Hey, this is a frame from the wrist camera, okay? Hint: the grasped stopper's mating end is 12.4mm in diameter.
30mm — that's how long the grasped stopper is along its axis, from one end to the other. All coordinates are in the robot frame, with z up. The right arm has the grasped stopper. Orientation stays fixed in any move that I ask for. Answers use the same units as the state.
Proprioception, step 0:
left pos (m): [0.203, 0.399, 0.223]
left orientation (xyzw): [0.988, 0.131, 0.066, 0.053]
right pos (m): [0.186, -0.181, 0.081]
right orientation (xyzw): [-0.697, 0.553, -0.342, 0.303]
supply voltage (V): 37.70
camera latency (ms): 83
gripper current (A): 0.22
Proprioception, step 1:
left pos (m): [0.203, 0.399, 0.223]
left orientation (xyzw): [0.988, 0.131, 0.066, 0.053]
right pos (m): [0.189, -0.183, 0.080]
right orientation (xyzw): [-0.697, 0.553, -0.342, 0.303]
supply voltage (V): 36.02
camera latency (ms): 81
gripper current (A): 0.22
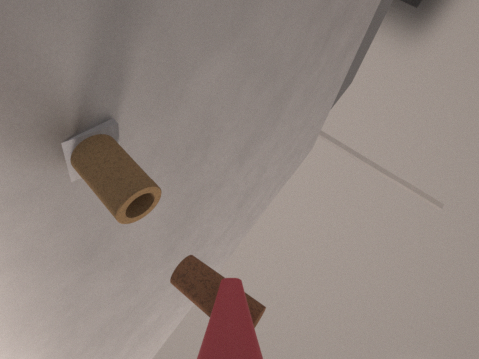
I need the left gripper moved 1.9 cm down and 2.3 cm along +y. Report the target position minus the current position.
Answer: [0.000, 0.023, -0.019]
